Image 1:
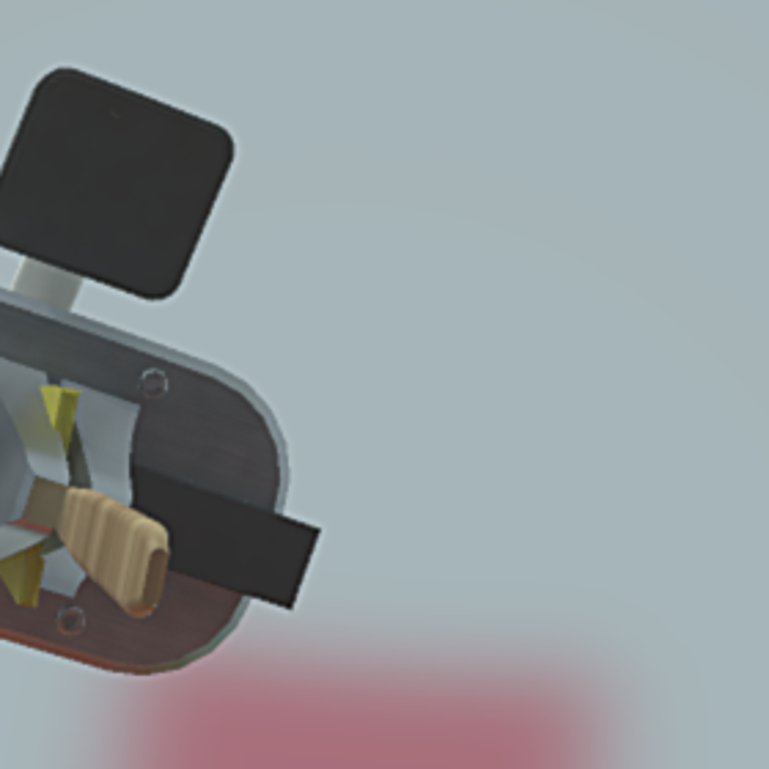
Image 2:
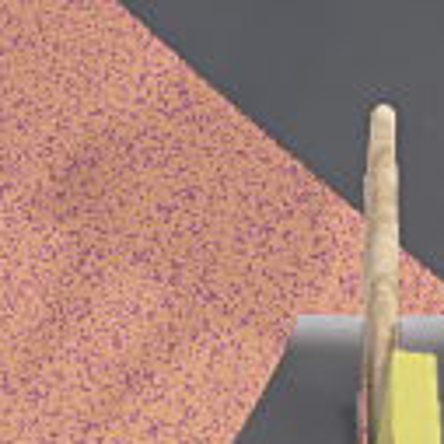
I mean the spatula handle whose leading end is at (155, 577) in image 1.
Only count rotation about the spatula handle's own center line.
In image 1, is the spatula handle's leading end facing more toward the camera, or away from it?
Toward

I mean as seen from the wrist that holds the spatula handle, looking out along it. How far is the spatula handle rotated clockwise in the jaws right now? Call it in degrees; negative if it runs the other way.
8

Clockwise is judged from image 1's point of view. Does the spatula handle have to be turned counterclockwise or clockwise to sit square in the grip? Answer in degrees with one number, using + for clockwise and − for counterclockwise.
8
